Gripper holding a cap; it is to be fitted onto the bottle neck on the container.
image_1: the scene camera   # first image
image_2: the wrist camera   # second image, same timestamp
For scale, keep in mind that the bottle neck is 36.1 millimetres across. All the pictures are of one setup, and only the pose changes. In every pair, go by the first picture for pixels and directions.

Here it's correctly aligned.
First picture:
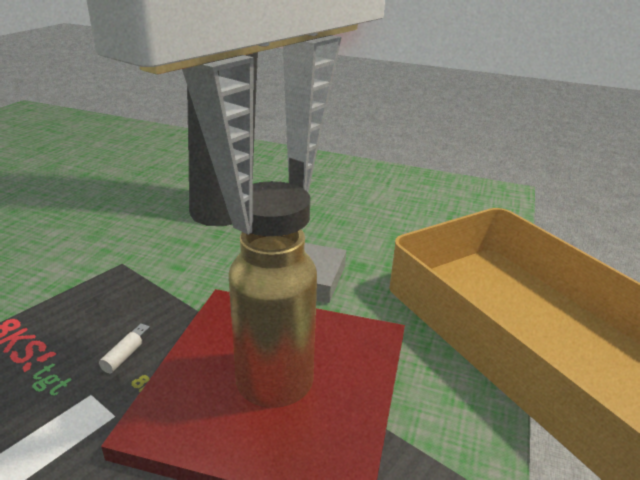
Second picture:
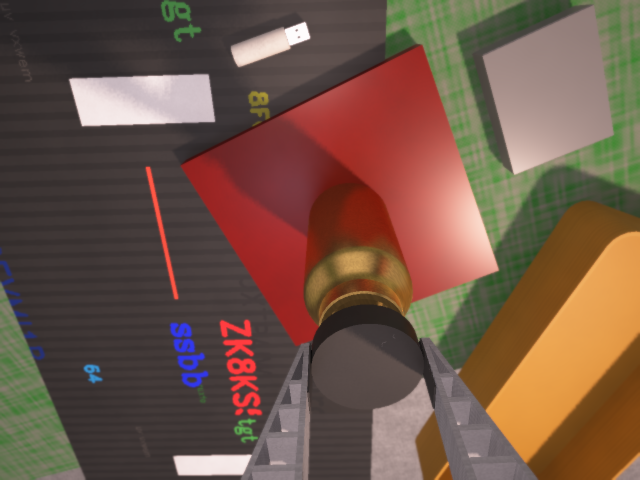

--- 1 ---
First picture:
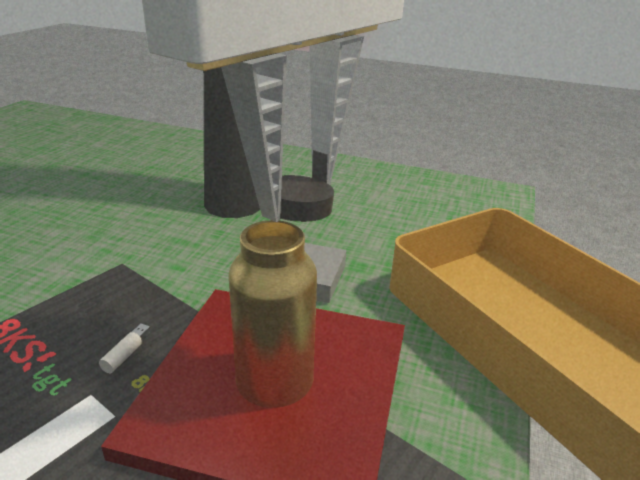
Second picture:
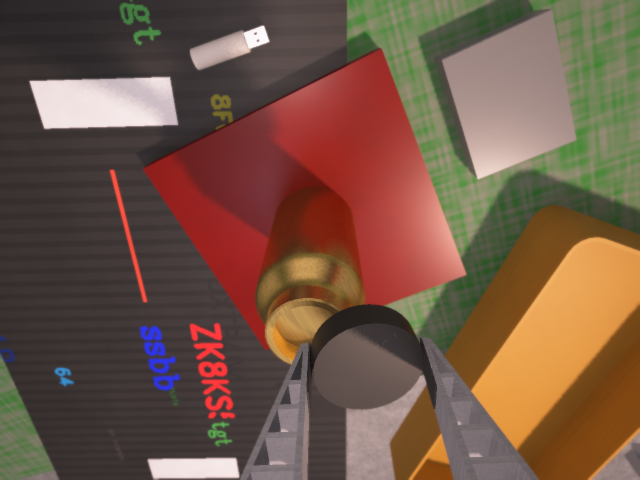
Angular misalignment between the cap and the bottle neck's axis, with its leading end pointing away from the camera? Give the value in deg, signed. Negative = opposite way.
-5

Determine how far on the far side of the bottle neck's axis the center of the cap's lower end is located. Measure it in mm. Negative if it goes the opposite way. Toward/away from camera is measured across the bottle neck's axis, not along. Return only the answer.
16.8
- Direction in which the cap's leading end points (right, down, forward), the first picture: [-0.11, 0.89, 0.44]

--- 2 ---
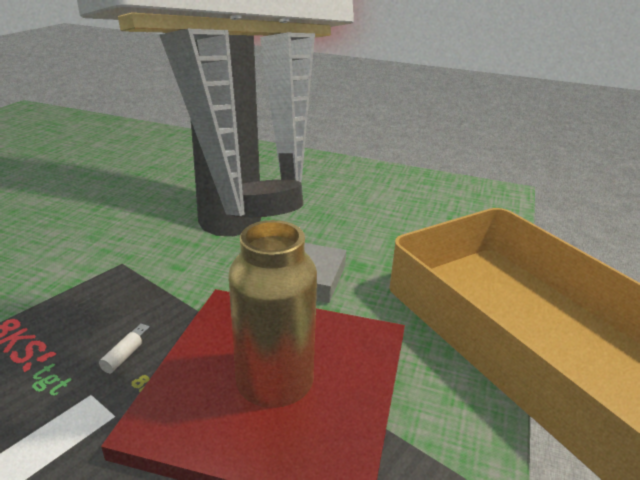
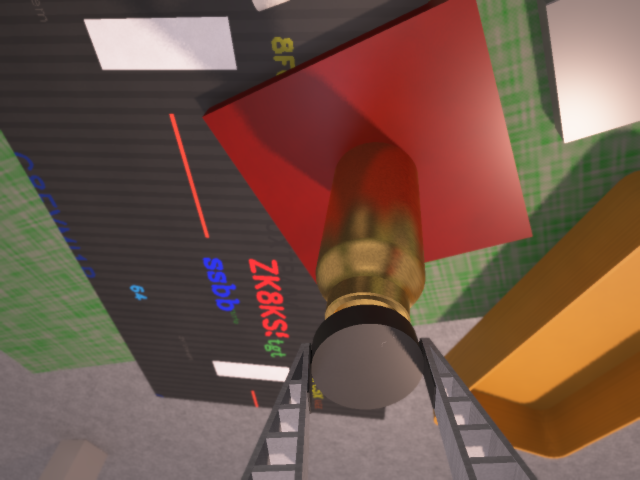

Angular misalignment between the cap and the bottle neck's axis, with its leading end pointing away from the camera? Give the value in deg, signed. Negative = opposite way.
-16

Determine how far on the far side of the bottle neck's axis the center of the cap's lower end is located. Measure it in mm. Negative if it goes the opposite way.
2.9
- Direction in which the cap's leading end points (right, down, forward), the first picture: [0.08, 0.96, 0.28]

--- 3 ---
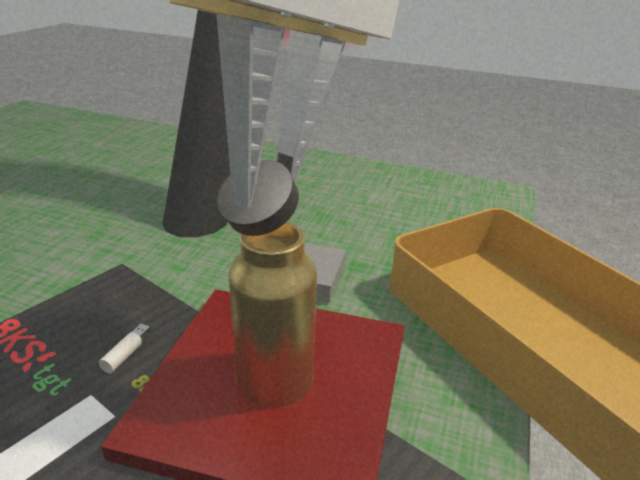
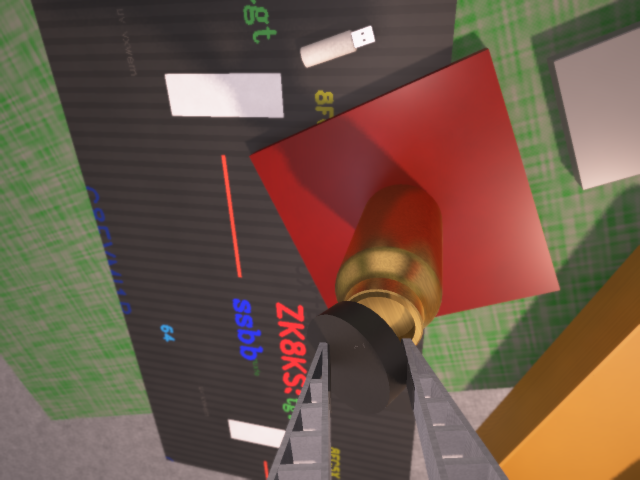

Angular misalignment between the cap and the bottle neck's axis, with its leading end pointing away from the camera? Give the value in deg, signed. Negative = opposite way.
24

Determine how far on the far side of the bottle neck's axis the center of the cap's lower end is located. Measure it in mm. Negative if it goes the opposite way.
-0.1
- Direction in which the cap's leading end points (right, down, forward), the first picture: [0.27, 0.53, 0.80]

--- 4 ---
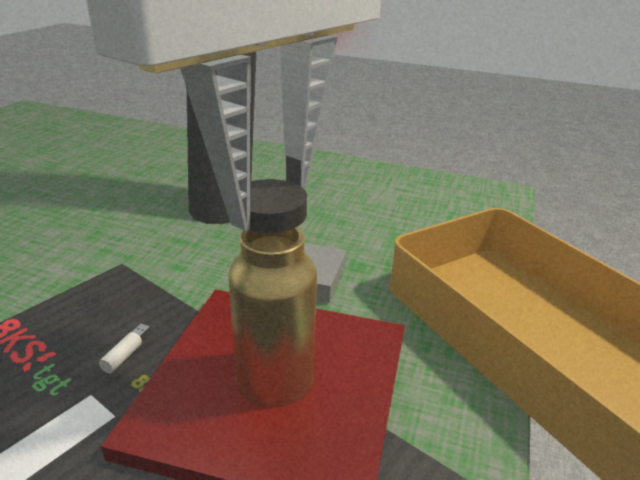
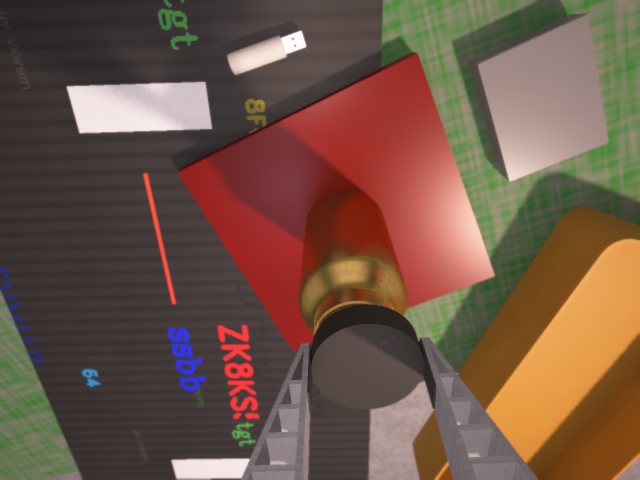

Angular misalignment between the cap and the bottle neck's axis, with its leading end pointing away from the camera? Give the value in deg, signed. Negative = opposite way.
0

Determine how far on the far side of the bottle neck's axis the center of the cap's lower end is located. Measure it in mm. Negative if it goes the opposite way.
4.5
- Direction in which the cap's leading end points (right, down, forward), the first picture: [-0.04, 0.85, 0.52]
